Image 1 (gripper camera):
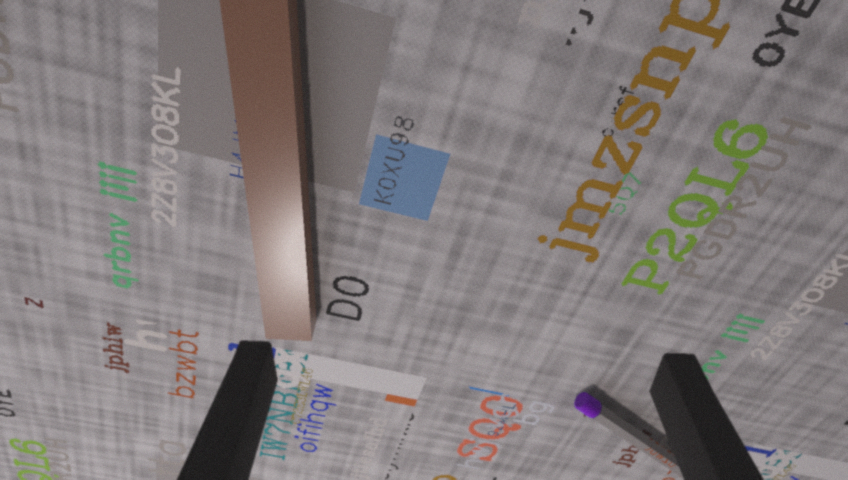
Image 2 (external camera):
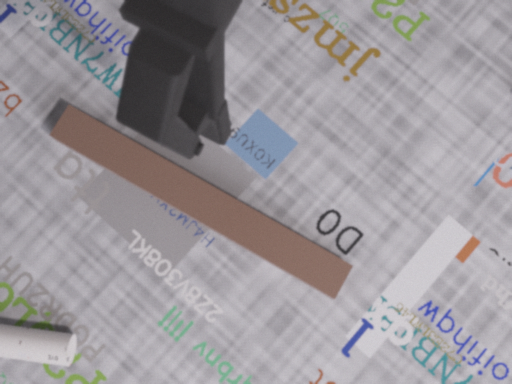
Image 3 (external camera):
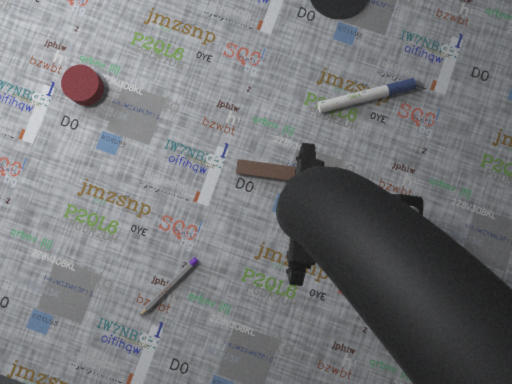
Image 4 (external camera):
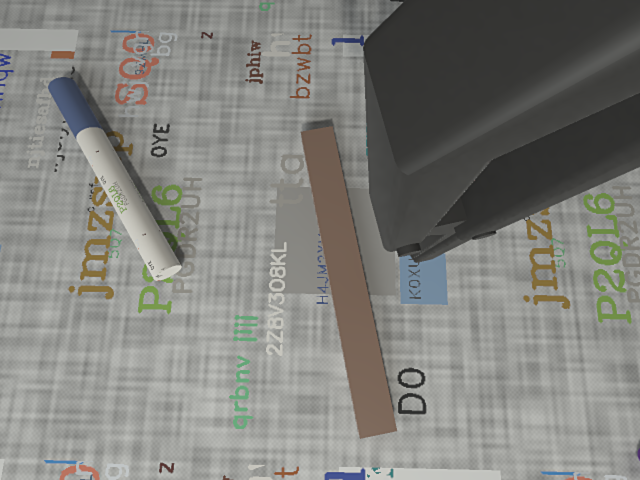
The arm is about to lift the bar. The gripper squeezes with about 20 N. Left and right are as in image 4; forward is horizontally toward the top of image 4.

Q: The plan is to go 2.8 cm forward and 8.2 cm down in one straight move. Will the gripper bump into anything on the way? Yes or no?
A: No
